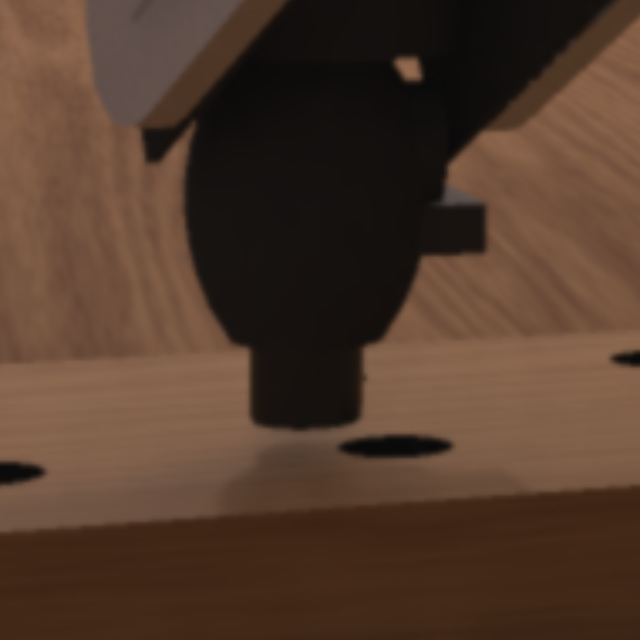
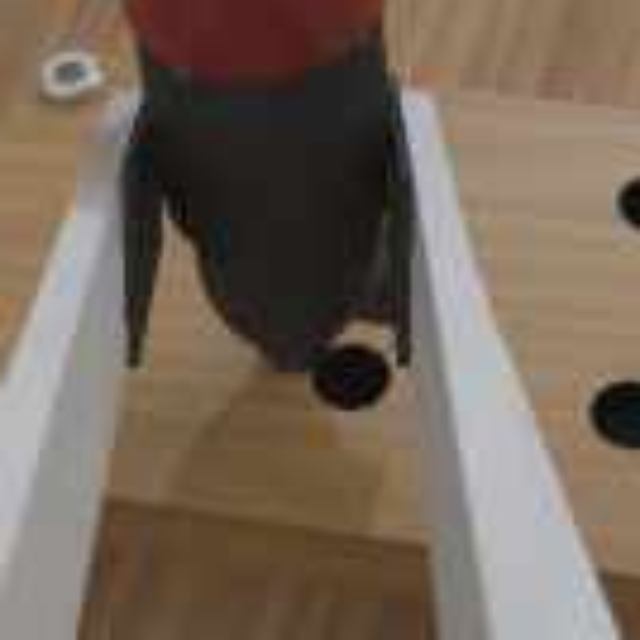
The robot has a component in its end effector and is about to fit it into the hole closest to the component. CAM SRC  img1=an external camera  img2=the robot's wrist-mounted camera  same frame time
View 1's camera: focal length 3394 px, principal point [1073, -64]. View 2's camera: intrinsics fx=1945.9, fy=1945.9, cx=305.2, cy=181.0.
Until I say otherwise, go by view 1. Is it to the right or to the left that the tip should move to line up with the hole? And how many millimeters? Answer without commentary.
Right, 5.9 mm
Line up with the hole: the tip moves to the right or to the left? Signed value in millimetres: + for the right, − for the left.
+5.9
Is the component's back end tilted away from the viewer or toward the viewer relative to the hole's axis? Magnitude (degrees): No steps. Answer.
0°
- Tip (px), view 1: [305, 419]
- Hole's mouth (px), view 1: [395, 446]
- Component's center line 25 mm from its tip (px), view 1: [309, 48]
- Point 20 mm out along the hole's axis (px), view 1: [399, 151]
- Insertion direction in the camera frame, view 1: [-0.02, 1.00, 0.06]
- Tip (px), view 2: [295, 343]
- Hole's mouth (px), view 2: [351, 376]
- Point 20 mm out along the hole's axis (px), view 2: [341, 250]
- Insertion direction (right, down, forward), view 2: [0.06, 0.63, 0.77]
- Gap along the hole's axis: 1.9 mm
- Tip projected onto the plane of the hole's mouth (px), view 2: [296, 354]
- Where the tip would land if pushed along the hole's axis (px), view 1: [305, 447]
